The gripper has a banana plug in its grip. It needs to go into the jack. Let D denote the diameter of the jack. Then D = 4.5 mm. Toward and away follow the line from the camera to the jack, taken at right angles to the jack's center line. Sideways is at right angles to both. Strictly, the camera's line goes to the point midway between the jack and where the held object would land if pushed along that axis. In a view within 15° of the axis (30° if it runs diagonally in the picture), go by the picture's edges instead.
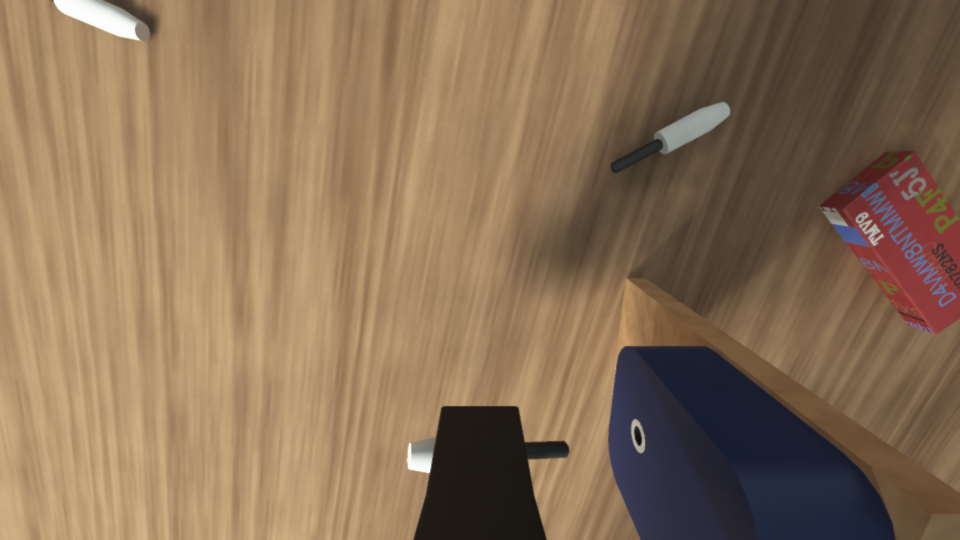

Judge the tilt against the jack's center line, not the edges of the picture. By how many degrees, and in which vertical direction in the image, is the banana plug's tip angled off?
2° up
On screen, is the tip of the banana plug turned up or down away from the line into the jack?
up
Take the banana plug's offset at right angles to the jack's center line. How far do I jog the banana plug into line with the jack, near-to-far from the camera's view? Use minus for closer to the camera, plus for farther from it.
-8 mm
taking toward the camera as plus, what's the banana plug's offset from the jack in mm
-8 mm
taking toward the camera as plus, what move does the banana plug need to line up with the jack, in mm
+8 mm
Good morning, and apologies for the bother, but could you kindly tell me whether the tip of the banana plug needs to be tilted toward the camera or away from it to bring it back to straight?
Toward
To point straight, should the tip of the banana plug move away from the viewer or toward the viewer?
toward
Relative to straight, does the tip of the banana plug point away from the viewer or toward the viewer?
away
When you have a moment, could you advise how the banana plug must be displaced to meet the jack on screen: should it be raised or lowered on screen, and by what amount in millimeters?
Raised, 3 mm
